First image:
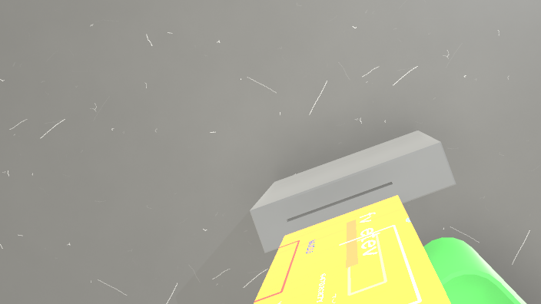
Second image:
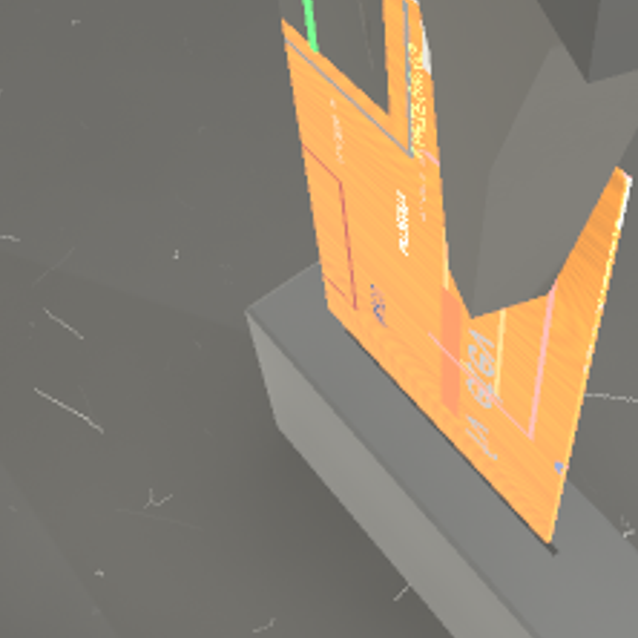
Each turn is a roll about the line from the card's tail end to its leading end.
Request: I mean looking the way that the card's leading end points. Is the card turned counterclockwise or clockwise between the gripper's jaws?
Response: Counterclockwise
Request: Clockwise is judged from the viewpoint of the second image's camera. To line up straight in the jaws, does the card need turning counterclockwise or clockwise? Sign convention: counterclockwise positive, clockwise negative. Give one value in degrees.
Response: -20
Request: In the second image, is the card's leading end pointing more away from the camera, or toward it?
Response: Away
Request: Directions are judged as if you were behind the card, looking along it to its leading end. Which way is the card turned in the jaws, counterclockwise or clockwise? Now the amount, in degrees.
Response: 20° counterclockwise
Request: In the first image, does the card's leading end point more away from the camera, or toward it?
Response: Away
